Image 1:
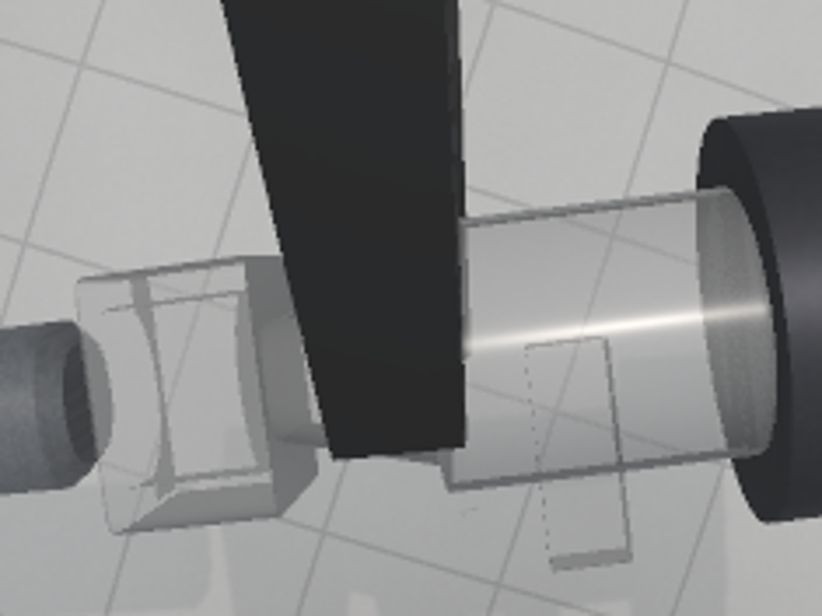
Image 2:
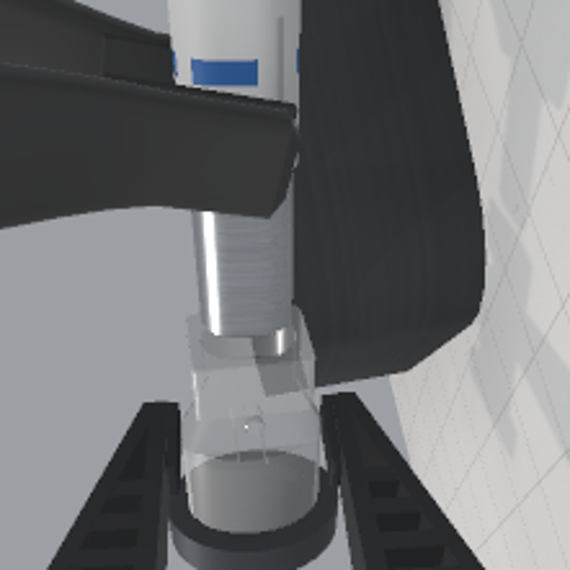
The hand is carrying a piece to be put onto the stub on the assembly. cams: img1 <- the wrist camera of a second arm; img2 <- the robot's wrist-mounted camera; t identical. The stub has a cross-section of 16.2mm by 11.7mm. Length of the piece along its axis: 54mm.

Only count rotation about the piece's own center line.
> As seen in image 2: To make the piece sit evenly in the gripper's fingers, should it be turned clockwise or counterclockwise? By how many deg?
clockwise, 4.7 degrees
